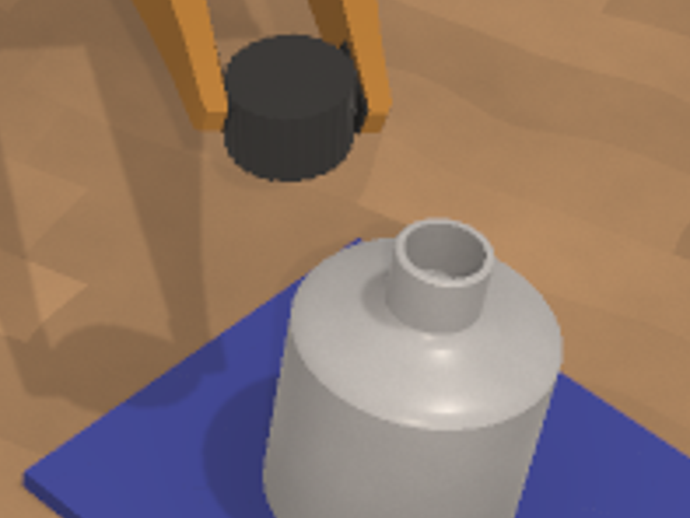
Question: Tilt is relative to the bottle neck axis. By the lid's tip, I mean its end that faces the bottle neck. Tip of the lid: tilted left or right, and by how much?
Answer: Right by 7°
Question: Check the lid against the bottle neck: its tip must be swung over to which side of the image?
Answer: Left
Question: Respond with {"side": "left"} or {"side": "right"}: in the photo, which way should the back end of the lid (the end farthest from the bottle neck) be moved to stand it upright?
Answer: {"side": "right"}
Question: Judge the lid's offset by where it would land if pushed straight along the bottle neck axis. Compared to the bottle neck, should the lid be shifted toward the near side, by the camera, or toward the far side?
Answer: Toward the near side, 15.5 mm.
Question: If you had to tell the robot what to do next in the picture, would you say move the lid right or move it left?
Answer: I'd say move it right.
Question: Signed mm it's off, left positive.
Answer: 33.6 mm
